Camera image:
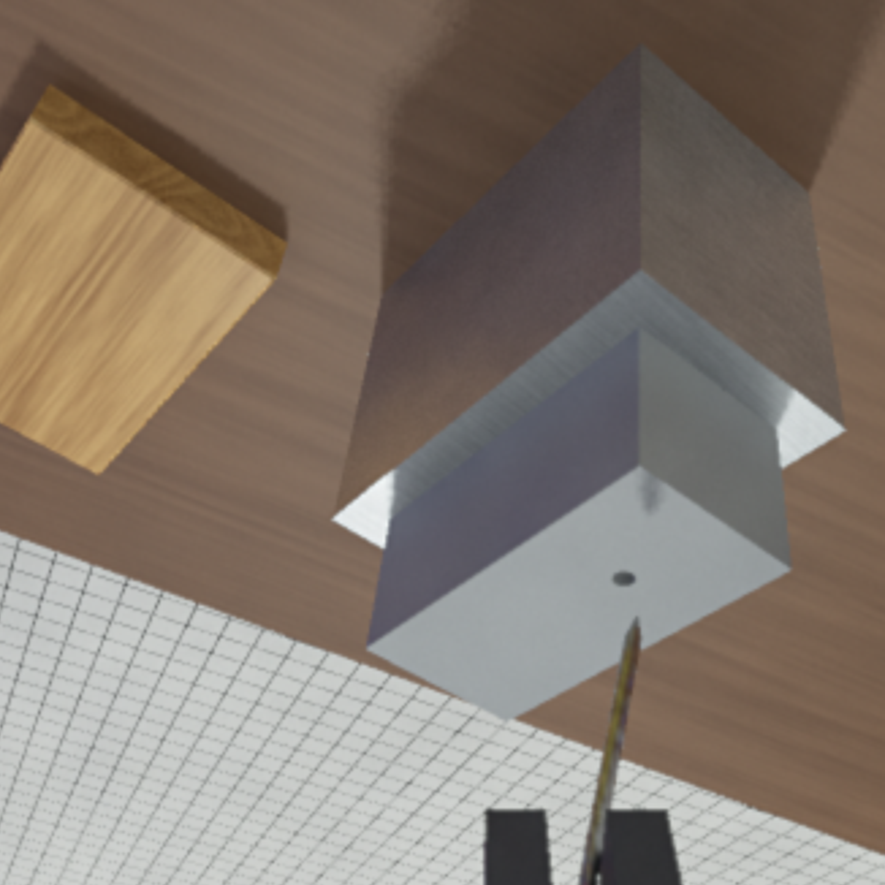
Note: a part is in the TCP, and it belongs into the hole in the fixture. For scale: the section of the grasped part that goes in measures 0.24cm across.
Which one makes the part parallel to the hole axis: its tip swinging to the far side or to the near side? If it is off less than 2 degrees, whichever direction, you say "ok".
far side

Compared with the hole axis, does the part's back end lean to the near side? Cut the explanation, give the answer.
no

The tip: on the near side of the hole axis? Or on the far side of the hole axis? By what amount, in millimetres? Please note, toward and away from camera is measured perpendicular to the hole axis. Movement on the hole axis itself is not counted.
near side, 6.1 mm

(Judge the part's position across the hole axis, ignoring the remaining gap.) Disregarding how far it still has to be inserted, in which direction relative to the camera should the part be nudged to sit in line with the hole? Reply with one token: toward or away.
away

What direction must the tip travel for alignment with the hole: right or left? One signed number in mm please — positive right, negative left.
-1.9

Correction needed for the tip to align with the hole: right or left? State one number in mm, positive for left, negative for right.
1.9

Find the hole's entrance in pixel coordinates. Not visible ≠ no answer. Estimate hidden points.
[624, 579]

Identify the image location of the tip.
[637, 616]

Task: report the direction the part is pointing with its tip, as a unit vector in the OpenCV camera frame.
[0.24, -0.79, 0.56]

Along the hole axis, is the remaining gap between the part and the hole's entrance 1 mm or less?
no

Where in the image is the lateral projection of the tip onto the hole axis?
[623, 641]

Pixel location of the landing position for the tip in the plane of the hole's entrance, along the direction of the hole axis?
[637, 553]
